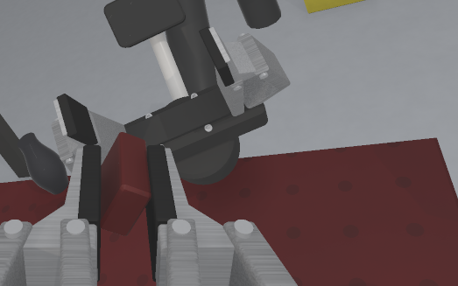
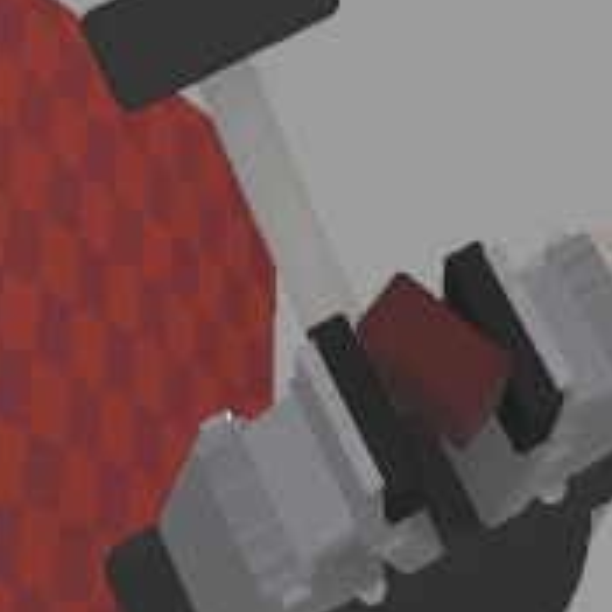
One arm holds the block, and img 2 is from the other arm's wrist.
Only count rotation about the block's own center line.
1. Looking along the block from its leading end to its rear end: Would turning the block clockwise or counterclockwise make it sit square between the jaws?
clockwise
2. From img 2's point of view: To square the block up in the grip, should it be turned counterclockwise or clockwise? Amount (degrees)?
24° clockwise
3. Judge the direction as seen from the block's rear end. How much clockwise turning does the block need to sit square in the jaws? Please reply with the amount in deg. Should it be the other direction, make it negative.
-24
